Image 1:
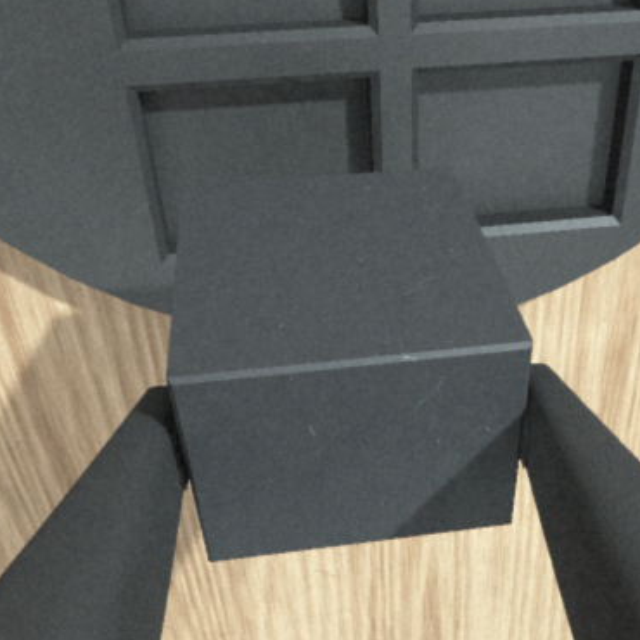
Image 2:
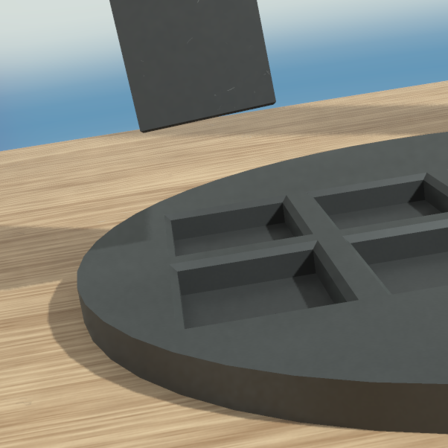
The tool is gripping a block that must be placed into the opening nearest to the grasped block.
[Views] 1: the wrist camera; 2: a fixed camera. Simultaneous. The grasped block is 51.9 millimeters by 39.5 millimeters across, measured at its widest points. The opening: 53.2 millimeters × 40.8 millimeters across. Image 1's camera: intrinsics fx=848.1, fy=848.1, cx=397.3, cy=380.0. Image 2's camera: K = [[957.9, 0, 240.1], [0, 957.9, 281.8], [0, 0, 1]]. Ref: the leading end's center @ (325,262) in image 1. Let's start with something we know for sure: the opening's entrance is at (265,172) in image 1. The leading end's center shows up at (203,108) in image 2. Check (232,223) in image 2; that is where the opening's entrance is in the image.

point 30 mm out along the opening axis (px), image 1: (270,226)
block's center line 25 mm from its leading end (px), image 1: (337,332)
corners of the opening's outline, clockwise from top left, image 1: (135,94), (371,79), (376,239), (167,258)
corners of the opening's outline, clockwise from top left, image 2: (169,215), (281,197), (305,233), (174,254)
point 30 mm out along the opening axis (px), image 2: (219,134)
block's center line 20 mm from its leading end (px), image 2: (189,43)
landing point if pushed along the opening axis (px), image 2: (222,233)
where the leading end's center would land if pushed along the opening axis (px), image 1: (310,186)

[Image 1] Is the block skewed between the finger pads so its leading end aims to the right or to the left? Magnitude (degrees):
4° left

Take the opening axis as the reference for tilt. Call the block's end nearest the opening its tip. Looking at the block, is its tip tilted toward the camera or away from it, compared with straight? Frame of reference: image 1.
toward

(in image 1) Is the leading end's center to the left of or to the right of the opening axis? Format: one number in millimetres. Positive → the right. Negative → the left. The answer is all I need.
10.3

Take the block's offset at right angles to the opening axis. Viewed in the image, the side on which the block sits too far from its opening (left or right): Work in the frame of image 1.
Right

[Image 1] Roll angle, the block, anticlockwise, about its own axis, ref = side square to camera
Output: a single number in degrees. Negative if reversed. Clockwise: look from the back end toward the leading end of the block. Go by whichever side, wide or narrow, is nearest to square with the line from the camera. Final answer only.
-5

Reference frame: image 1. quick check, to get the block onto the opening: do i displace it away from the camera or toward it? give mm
toward the camera, 4.9 mm

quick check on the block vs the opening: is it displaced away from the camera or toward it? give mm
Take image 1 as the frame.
away from the camera, 4.9 mm

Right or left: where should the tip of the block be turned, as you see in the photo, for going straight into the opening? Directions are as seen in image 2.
left

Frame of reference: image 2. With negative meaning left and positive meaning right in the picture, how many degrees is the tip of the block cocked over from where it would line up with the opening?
4°
